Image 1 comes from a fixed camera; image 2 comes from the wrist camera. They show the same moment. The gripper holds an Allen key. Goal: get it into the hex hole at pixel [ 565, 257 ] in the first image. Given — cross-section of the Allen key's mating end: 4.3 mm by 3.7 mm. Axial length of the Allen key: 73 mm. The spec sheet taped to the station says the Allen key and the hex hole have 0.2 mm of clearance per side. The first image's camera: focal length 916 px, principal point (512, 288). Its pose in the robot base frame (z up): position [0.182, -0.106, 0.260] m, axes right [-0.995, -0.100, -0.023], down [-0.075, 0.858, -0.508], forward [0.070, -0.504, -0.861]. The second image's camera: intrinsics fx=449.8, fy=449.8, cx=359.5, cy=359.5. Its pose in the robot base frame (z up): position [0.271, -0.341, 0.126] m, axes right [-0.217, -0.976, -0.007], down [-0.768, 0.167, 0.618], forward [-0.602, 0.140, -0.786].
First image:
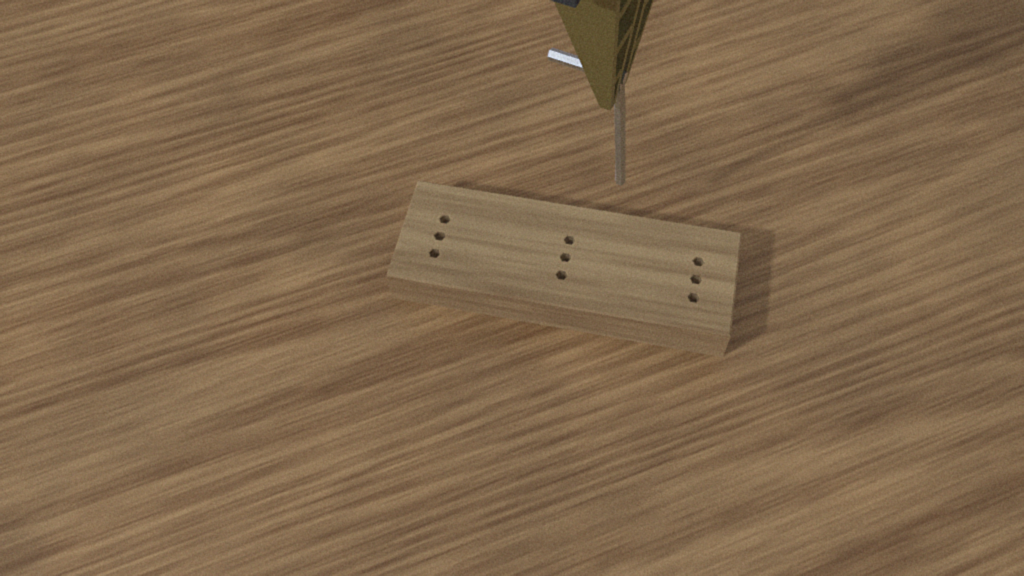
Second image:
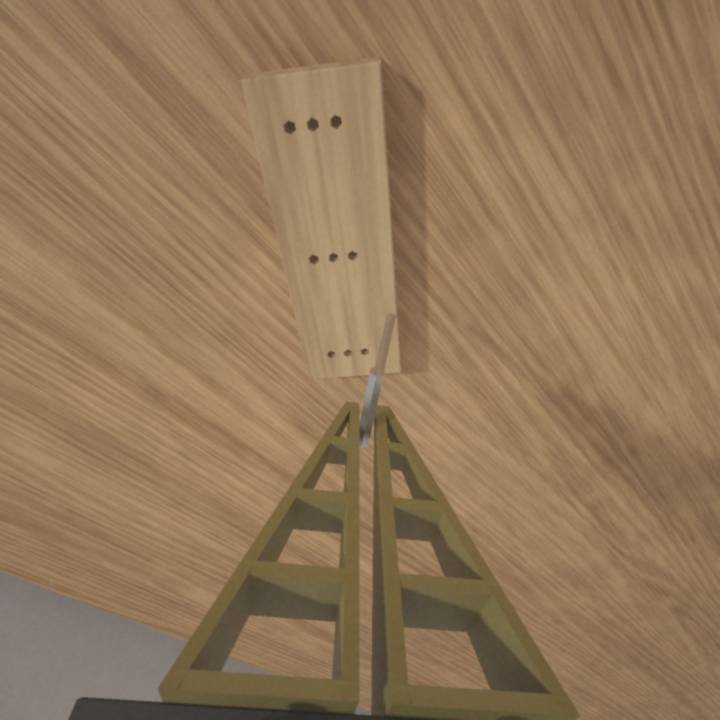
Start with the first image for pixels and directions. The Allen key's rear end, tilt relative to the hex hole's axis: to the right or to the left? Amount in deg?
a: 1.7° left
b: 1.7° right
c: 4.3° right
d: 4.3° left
d

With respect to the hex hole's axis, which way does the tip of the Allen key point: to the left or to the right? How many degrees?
Right, 4.3°

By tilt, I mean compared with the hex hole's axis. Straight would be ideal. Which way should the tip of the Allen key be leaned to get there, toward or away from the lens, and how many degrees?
Toward the lens, 8.8°

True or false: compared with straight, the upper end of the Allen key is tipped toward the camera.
True

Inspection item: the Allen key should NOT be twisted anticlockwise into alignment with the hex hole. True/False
False

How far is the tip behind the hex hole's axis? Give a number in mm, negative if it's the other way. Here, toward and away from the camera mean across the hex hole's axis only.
+21.8

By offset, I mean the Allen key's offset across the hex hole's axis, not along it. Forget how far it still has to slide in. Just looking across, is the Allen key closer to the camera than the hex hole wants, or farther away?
farther away
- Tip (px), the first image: (620, 181)
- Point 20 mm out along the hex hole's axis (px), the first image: (567, 229)
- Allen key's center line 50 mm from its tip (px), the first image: (619, 111)
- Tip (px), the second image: (391, 316)
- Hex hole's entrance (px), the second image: (333, 258)
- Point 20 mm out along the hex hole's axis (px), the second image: (331, 279)
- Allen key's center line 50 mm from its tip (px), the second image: (374, 391)
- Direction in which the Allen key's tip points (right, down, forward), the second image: [0.17, -0.57, 0.80]
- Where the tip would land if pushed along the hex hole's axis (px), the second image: (388, 287)
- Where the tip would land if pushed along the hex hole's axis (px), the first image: (615, 217)
